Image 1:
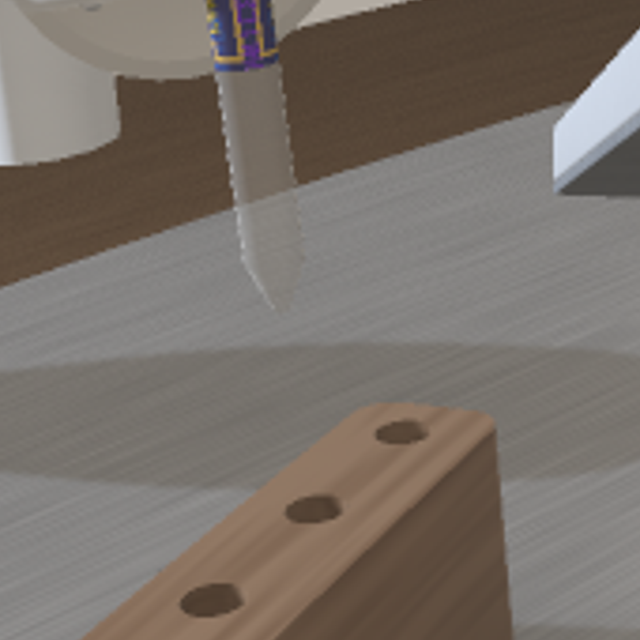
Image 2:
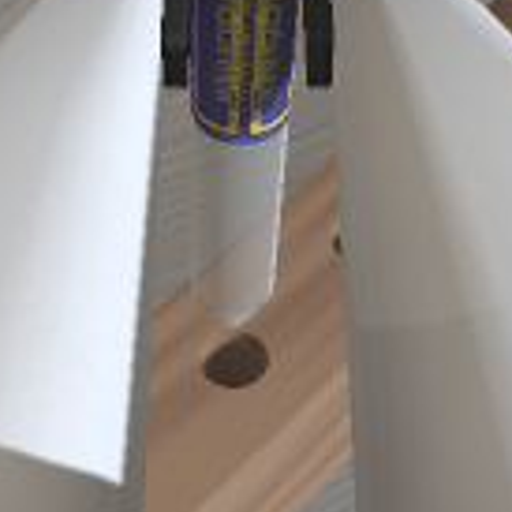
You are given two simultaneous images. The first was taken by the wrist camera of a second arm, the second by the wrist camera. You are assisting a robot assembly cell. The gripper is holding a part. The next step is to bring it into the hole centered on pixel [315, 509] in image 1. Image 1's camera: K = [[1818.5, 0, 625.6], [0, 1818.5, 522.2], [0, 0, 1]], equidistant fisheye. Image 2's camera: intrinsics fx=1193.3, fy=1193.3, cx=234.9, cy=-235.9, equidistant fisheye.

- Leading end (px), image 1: [282, 310]
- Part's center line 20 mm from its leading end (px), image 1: [264, 186]
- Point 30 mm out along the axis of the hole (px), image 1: [292, 327]
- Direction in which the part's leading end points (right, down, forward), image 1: [0.07, 0.88, 0.46]
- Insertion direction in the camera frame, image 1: [0.04, 0.89, 0.46]
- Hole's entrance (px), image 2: [234, 359]
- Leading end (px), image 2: [230, 319]
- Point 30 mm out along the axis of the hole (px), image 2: [234, 241]
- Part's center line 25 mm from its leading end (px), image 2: [236, 195]
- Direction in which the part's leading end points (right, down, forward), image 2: [-0.03, 0.85, 0.53]
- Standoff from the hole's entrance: 29 mm
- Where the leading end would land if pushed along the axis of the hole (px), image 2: [231, 425]
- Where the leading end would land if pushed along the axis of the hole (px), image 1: [304, 480]

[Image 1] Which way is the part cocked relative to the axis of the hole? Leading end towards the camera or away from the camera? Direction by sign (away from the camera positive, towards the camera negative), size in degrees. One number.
0

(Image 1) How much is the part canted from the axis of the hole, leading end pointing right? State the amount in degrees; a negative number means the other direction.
1

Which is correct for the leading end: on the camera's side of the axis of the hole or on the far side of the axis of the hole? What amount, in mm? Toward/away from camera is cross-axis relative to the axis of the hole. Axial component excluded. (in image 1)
11 mm to the far side

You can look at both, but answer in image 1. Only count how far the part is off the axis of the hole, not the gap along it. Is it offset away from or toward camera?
Away

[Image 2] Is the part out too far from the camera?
No

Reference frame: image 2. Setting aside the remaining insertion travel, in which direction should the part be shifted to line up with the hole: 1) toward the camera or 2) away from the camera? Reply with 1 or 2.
2

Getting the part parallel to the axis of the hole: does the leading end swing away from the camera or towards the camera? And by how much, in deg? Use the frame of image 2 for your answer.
0°
